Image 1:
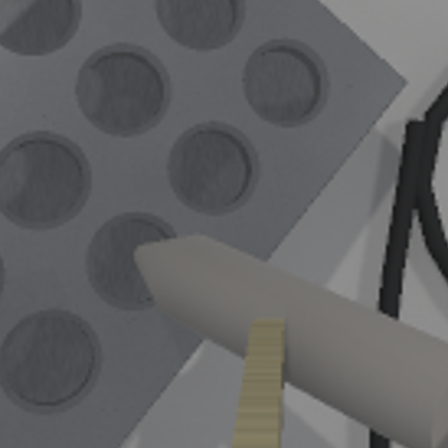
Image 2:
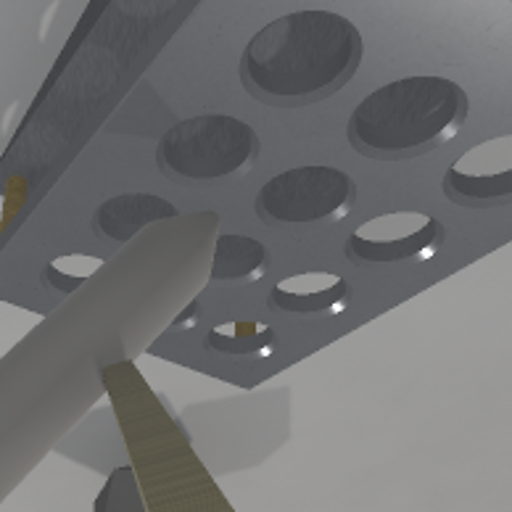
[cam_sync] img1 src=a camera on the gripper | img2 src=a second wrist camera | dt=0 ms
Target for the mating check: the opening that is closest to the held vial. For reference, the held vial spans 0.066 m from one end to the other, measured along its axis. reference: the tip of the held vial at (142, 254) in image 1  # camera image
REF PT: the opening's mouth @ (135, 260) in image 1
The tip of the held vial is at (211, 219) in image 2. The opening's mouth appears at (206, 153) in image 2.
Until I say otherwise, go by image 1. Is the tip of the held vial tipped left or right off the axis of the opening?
left
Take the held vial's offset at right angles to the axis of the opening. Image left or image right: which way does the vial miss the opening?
Image left
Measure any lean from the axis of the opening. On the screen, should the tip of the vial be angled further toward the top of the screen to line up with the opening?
No
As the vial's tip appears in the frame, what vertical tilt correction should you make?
Tip tilted down
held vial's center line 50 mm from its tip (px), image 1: (367, 365)
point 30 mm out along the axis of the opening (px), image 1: (163, 258)
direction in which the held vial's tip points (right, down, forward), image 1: [-0.71, -0.17, 0.69]
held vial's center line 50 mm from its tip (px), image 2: (27, 402)
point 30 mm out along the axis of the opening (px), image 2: (205, 300)
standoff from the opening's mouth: 13.6 mm
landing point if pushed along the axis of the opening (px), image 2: (211, 157)
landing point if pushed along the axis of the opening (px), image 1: (131, 255)
